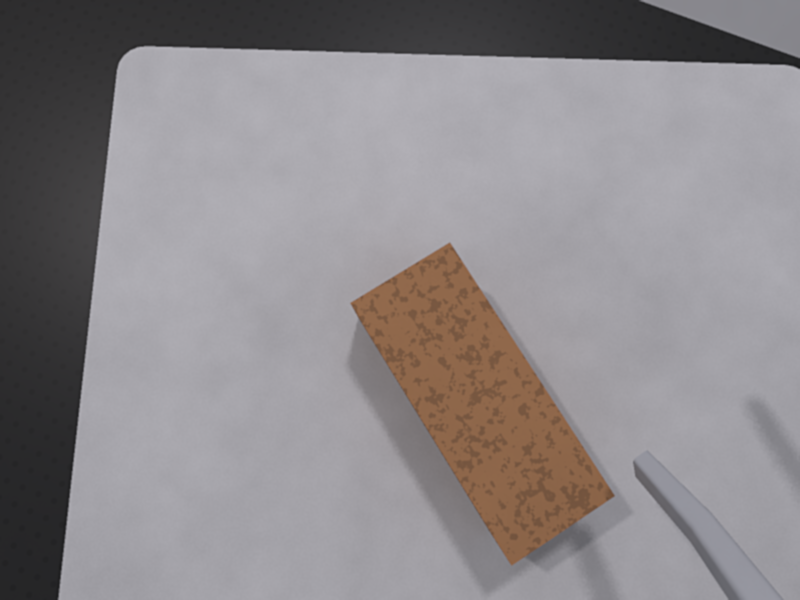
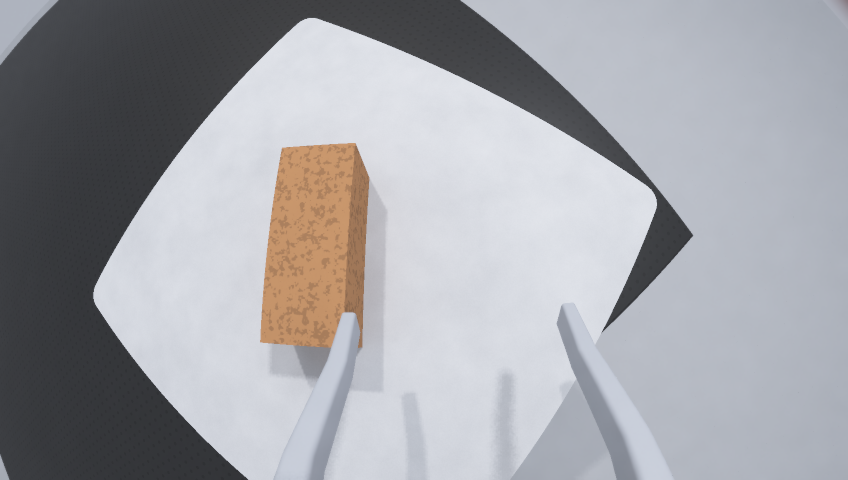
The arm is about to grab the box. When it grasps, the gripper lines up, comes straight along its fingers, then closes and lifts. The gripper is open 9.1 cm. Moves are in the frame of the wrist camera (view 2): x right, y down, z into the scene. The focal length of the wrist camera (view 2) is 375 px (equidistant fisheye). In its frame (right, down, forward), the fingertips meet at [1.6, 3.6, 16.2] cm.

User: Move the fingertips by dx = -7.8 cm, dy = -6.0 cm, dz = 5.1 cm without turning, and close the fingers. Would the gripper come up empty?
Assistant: No.
